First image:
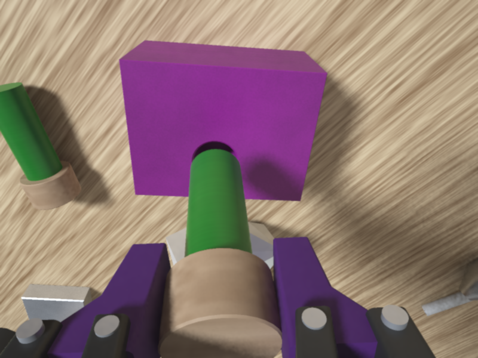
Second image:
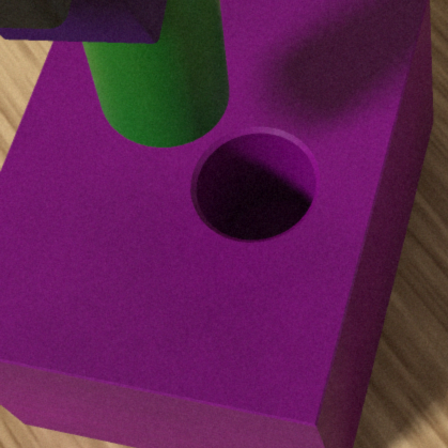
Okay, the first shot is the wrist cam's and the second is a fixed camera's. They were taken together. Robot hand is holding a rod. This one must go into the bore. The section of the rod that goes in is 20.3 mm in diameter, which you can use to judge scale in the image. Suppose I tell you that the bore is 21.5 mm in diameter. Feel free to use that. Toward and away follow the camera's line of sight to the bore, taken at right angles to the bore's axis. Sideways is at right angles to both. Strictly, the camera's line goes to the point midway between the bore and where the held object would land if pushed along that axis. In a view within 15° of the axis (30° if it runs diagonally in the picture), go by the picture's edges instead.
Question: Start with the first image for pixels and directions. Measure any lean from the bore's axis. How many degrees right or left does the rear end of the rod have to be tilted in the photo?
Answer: 3.1° left.

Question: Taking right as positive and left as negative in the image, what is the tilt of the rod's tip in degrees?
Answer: -3.1°

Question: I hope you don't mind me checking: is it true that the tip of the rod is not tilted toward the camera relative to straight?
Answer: No

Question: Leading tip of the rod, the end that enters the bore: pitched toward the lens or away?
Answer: Toward the lens

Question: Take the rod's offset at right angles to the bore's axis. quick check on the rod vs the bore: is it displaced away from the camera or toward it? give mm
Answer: toward the camera, 11 mm

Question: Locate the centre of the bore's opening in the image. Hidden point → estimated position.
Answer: (215, 162)

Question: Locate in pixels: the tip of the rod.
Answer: (215, 170)

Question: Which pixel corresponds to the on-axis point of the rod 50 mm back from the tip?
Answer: (219, 274)

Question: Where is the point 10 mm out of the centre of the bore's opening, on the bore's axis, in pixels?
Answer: (214, 172)

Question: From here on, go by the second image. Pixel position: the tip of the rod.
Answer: (165, 92)

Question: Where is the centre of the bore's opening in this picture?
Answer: (255, 183)

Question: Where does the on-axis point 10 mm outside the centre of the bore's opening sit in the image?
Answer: (246, 156)

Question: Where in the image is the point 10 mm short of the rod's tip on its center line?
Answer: (158, 56)

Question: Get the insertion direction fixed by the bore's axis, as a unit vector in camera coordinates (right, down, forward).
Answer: [0.00, 0.40, 0.92]

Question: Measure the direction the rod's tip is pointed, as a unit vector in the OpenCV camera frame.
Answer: [-0.11, 0.43, 0.90]

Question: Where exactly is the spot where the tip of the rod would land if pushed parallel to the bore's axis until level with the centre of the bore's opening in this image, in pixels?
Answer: (197, 169)

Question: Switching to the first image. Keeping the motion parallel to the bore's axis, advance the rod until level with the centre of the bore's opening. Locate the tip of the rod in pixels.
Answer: (217, 142)

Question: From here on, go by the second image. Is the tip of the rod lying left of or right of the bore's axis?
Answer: left

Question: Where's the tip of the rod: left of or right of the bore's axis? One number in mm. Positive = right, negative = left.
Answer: -9

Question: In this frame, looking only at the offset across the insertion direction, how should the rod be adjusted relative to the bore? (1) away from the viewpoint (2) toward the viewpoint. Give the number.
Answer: 2

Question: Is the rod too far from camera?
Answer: Yes
